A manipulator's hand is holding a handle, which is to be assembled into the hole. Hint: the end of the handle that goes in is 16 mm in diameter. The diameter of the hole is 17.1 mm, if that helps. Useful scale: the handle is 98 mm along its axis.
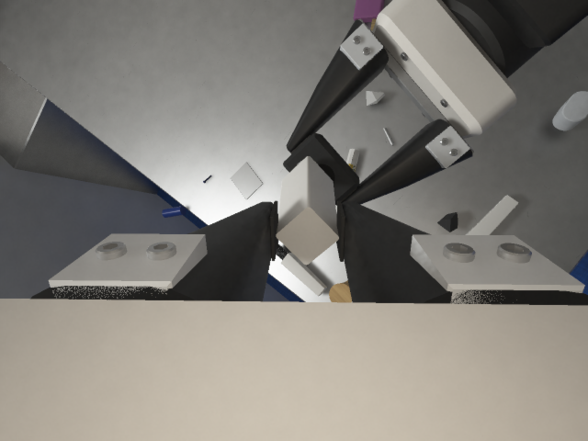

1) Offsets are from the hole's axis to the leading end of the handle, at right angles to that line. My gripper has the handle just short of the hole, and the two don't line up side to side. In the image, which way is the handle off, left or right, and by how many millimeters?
Left, 7.8 mm
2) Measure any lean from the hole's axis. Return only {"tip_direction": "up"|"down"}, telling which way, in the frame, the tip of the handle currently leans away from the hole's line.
{"tip_direction": "up"}
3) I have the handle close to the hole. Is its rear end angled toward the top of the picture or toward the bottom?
Bottom
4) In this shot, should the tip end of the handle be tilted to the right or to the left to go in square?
It should be tilted to the right.
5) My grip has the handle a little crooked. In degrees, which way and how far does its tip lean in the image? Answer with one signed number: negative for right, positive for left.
8°
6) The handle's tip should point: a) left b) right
b
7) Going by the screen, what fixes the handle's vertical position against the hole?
Bring it lower
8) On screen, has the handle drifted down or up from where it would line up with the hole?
Up
